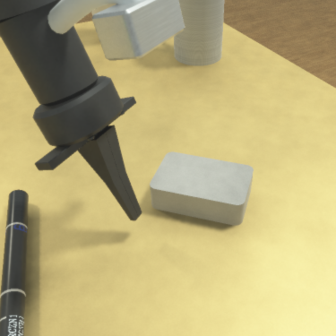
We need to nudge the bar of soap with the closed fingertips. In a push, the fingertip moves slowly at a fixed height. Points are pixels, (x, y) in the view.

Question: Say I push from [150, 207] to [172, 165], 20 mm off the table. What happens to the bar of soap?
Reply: It slides, and turns clockwise by about 40° (seen from above).
